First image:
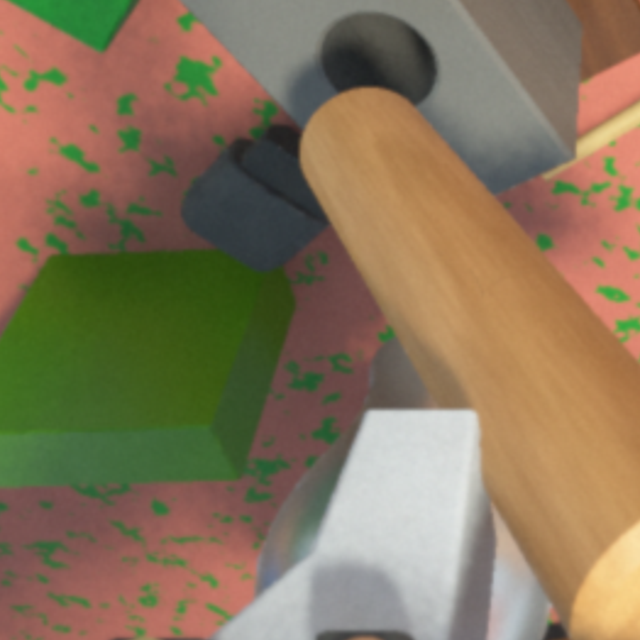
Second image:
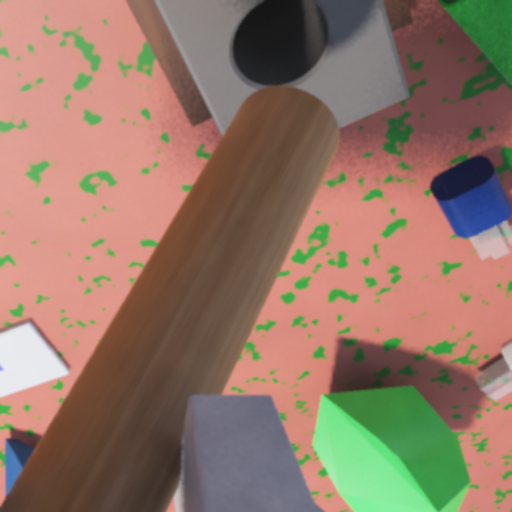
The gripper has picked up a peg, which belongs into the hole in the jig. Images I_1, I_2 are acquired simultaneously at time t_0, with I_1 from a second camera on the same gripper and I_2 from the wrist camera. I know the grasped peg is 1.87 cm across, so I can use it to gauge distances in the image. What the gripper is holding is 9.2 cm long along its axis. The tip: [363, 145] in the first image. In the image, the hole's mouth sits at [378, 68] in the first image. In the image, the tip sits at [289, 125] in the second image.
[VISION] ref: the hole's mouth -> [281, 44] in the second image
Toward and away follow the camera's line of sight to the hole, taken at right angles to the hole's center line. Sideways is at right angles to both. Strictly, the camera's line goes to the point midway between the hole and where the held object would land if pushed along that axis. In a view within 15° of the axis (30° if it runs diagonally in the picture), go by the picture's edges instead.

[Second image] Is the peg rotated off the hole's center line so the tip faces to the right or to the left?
Right

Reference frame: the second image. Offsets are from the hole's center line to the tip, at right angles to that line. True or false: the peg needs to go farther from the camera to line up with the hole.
False

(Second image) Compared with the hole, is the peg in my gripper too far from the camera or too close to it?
It's too far from the camera.

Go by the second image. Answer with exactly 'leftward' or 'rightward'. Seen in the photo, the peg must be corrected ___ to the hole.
rightward

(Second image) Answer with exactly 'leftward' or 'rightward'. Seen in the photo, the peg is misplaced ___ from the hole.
leftward
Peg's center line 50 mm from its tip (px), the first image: [490, 322]
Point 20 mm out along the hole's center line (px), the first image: [356, 139]
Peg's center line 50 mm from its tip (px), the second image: [178, 333]
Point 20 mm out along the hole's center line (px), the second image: [301, 94]
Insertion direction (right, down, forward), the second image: [0.00, -0.71, 0.70]
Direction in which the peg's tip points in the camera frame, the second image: [0.46, -0.74, 0.50]
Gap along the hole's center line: 25.7 mm
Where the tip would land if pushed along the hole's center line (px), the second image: [265, 58]
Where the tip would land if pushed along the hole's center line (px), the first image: [391, 51]

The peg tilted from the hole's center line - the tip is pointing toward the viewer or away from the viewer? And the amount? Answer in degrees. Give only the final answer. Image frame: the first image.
Away, 21°

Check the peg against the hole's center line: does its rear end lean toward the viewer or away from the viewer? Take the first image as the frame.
Toward
